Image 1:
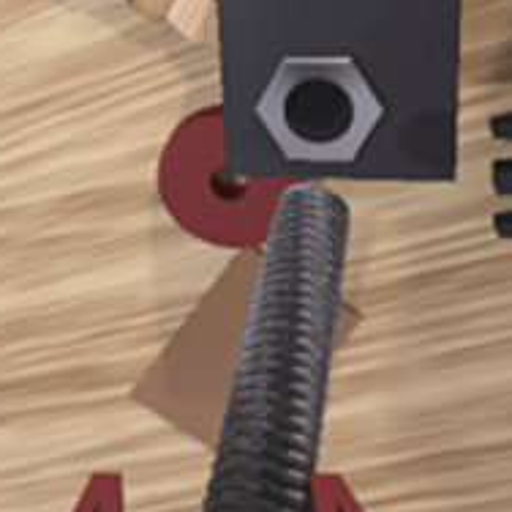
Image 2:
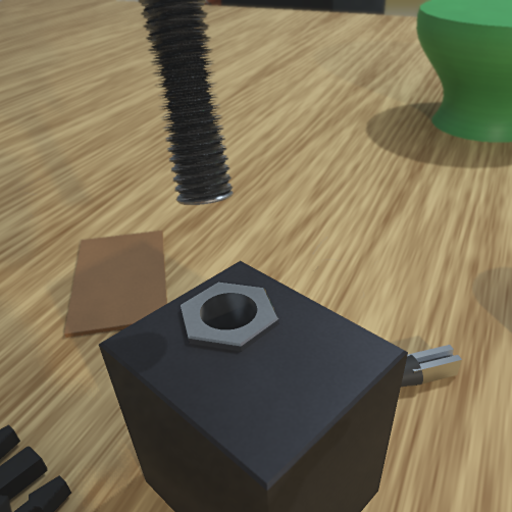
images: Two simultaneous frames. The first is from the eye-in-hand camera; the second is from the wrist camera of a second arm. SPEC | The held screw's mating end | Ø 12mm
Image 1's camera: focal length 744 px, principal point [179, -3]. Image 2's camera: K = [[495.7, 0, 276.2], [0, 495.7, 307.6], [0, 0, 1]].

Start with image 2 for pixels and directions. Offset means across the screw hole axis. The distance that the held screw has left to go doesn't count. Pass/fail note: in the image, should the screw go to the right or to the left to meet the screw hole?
To the right
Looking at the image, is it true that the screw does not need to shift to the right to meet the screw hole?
No
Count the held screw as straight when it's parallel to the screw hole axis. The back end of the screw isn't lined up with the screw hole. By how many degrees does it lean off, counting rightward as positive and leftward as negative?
-2.7°
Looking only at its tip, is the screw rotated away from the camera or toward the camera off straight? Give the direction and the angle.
Toward the camera, 15.9°
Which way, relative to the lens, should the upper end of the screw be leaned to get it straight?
Toward the lens
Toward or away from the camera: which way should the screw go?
Toward the camera
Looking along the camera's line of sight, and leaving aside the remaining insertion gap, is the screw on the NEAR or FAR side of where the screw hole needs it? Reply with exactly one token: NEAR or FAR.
FAR
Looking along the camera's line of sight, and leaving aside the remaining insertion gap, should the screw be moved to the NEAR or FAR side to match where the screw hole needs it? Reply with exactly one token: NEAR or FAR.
NEAR
